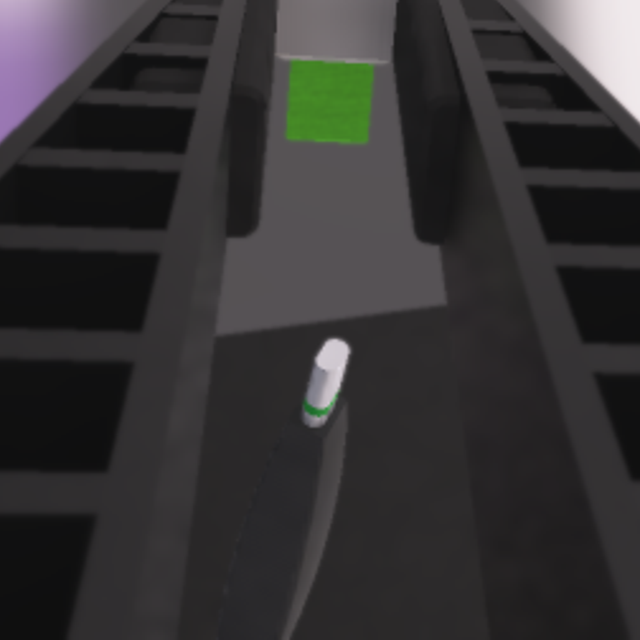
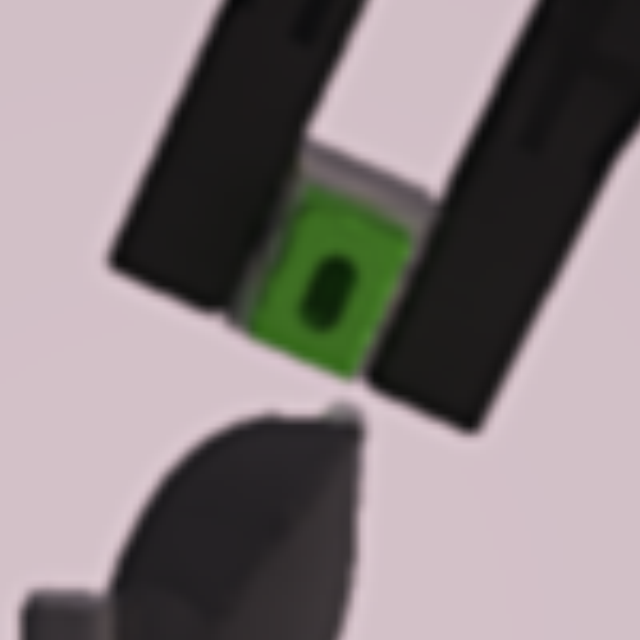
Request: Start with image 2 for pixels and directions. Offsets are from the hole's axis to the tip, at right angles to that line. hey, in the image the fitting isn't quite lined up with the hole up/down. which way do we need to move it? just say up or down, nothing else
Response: up
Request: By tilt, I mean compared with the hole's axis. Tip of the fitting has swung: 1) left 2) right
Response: 2
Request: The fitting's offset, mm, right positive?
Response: 1.0 mm
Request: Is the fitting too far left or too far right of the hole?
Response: right
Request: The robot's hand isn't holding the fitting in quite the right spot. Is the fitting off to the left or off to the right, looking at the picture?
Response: It's off to the right.
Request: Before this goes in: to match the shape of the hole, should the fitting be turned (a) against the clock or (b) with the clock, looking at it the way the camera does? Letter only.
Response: b
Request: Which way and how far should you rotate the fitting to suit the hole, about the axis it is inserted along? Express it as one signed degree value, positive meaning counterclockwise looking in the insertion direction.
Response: -21°
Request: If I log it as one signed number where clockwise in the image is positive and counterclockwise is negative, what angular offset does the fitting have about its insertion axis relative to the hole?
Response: -21°
